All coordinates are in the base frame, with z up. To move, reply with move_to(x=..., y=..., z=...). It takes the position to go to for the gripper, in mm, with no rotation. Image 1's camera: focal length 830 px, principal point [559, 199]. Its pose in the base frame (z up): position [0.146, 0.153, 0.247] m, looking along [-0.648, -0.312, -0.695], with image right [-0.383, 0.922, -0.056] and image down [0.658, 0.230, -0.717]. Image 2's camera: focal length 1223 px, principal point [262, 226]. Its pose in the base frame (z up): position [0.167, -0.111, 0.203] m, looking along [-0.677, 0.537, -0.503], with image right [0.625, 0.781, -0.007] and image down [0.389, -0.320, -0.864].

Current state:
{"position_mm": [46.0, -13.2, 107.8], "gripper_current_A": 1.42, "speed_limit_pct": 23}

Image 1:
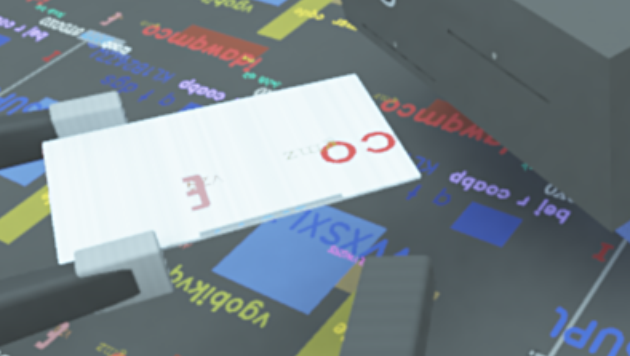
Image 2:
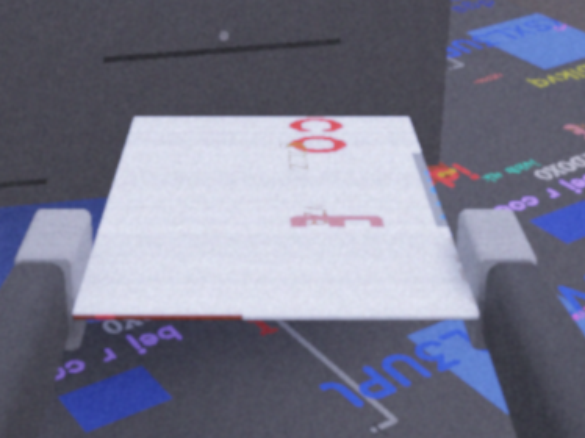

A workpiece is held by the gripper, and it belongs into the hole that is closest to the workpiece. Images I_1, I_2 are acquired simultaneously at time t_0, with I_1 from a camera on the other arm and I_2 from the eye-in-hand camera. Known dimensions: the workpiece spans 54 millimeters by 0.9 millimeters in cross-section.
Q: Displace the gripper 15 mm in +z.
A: move_to(x=46.0, y=-13.2, z=122.8)
